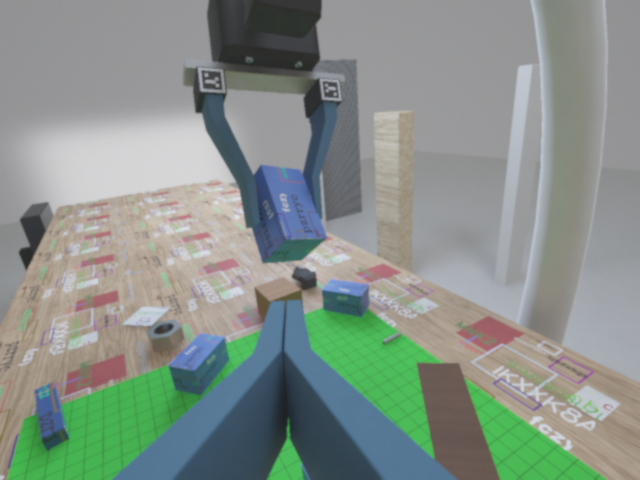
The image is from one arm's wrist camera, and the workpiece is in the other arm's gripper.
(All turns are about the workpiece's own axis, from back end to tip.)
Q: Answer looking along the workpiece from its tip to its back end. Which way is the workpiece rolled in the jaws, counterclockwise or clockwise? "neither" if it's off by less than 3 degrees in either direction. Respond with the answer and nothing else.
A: clockwise
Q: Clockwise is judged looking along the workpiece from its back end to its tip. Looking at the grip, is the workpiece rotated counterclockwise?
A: yes
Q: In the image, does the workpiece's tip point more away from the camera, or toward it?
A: toward
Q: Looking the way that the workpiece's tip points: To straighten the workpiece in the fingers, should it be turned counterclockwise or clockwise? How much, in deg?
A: clockwise, 16 degrees
